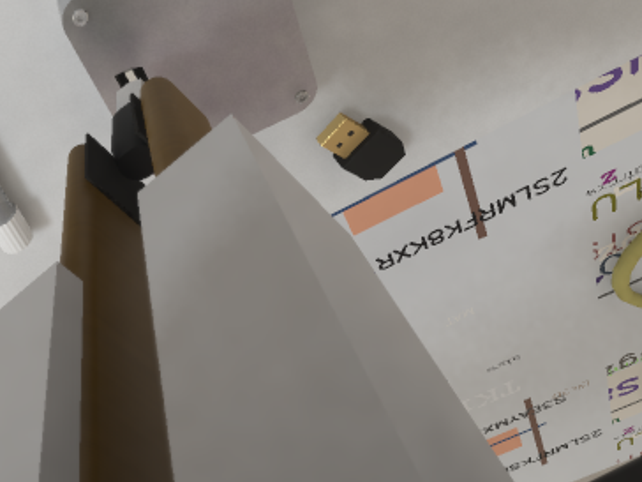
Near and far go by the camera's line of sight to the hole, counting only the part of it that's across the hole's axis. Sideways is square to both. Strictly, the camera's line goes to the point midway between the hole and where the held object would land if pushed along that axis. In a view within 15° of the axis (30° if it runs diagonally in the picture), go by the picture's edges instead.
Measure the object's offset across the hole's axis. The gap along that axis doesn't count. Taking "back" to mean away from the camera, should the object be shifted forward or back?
back

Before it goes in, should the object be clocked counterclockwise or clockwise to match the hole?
clockwise

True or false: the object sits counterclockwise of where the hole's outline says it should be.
True.

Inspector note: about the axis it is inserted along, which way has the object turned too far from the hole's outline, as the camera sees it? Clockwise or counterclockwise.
counterclockwise

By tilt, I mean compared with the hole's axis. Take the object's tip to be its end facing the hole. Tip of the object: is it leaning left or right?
Right.

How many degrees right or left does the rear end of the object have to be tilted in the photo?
10° right.
